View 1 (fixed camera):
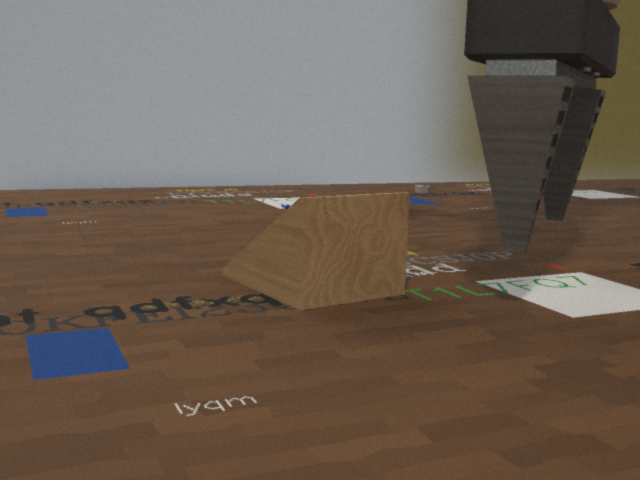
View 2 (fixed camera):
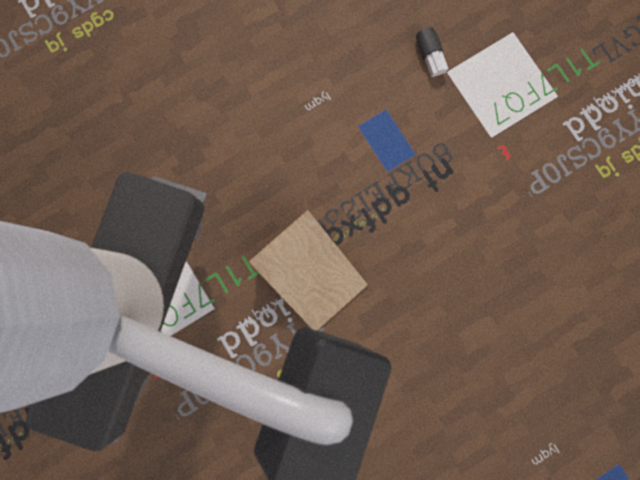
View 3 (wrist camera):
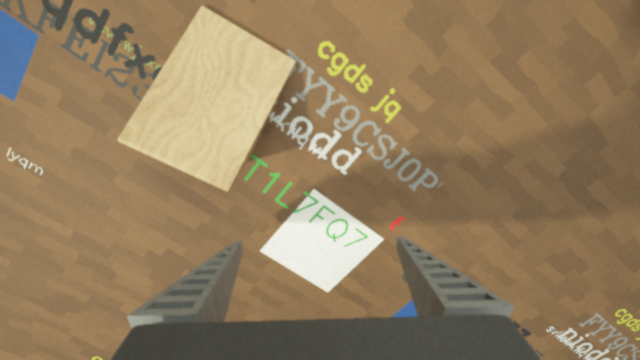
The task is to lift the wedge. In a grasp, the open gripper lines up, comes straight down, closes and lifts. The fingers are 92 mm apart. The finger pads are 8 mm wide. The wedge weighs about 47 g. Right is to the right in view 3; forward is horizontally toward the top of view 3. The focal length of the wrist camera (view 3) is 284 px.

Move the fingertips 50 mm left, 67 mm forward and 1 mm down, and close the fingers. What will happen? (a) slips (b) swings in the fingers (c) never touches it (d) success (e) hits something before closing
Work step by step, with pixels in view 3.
Open fingertips: (128, 136) and (311, 132)
Their height above the table: 24 mm
Way in: clear.
The fingers overlap it by 19 mm from their tips.
Width at the pads: 58 mm
Once gripped, the pads press on it about 15° from head-on.
Weight: about 47 g
Center of mass: (213, 111), 15 mm horizontally from the middle of where it's gripped
The pads can hold that.
Answer: d

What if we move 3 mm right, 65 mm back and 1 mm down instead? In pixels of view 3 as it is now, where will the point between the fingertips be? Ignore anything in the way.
(323, 321)

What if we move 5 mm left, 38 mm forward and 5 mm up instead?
(310, 190)

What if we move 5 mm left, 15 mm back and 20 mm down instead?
(312, 245)

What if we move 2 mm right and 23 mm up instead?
(323, 271)

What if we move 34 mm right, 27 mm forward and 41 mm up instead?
(400, 248)

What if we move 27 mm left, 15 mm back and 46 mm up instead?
(263, 331)
